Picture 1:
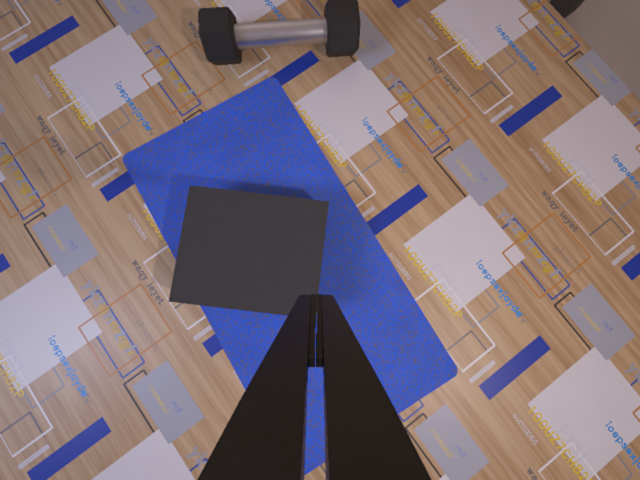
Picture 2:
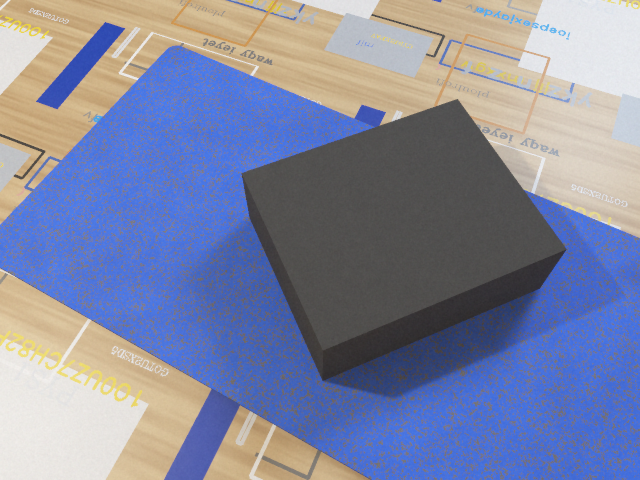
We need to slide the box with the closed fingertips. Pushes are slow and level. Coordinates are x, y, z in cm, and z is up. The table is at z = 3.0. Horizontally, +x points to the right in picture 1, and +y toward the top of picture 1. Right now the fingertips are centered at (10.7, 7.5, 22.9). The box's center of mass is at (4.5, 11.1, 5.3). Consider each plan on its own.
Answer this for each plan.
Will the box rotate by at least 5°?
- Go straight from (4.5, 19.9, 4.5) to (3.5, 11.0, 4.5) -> Yes.
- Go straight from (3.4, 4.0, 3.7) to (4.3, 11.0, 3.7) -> No.
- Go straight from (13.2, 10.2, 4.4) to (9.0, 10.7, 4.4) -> No.
